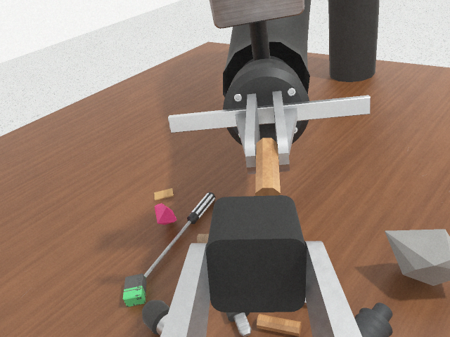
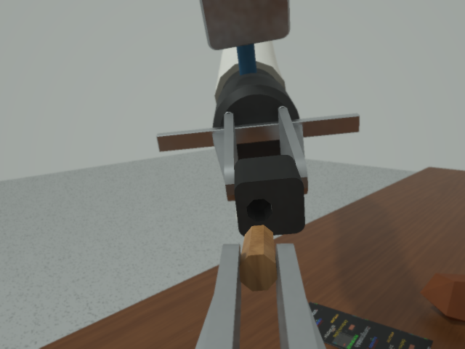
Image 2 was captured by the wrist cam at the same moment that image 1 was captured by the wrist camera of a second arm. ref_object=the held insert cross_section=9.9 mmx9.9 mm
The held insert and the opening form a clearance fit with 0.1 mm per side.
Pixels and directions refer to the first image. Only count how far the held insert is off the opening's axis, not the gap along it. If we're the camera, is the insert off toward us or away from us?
toward us
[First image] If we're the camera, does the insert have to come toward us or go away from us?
away from us
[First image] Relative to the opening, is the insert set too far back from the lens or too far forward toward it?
Too far forward toward the lens, 0.9 mm.
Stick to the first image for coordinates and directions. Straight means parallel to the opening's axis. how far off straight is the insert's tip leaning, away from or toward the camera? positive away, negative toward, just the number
+18°
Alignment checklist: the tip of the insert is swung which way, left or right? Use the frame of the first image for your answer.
left
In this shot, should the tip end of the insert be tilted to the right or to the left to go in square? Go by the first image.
It should be tilted to the right.
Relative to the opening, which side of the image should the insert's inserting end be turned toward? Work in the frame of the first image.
Right
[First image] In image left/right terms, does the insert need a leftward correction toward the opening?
Yes
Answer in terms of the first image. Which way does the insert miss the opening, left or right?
right
